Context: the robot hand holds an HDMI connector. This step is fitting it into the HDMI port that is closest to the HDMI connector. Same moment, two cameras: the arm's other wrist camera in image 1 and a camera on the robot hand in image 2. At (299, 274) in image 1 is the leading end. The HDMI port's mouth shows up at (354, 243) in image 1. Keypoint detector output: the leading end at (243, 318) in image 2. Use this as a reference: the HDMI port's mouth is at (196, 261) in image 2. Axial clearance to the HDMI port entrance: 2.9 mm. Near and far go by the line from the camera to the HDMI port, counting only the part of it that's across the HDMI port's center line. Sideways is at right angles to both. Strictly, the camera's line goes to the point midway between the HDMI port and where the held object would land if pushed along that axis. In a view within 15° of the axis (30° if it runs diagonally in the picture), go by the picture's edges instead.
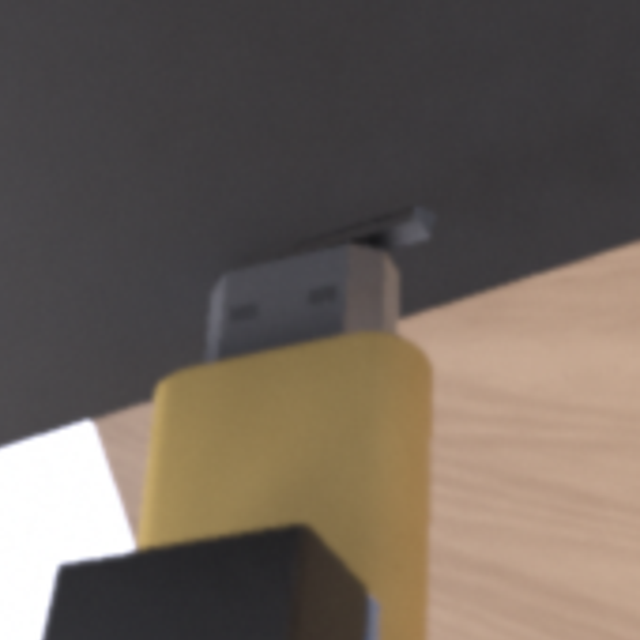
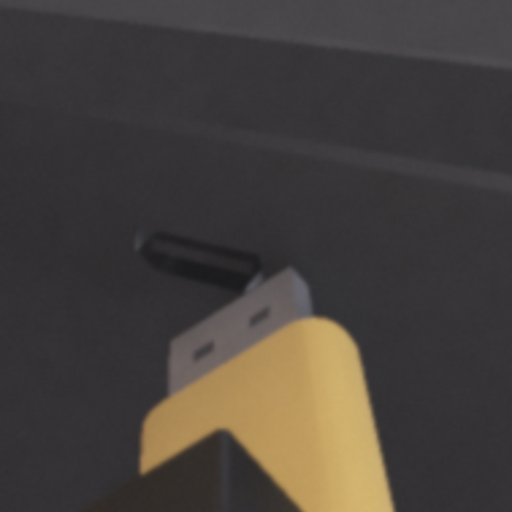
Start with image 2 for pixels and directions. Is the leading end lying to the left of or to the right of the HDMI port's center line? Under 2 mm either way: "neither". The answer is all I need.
right
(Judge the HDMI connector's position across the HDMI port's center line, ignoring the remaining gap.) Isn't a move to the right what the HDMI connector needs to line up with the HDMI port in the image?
No
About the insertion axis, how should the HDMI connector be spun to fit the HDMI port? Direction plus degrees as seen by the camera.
CW 31°
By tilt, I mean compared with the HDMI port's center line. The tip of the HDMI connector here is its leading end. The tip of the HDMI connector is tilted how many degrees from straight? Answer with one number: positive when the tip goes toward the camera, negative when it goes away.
-16°
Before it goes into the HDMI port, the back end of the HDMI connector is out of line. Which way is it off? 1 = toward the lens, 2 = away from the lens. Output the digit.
1
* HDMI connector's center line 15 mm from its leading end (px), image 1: (287, 450)
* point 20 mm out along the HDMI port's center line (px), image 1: (472, 457)
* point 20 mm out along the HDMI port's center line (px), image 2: (81, 397)
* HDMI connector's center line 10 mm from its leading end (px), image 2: (249, 398)
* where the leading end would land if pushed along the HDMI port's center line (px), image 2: (256, 300)
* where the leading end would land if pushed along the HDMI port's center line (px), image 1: (283, 243)
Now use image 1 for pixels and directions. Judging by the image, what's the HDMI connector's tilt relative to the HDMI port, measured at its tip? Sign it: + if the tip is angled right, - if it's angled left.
25°
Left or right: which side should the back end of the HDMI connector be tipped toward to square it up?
Right
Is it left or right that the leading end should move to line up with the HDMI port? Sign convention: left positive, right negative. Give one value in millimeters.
-5
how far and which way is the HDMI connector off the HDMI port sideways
5 mm left
